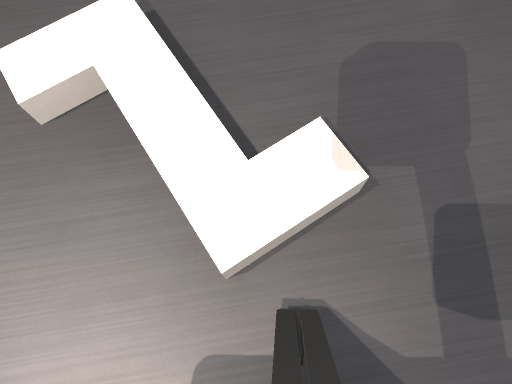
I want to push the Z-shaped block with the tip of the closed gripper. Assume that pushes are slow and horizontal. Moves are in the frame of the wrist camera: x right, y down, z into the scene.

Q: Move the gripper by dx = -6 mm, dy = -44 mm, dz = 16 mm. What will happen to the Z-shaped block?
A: It slides, and turns counterclockwise by about 10° (seen from above).
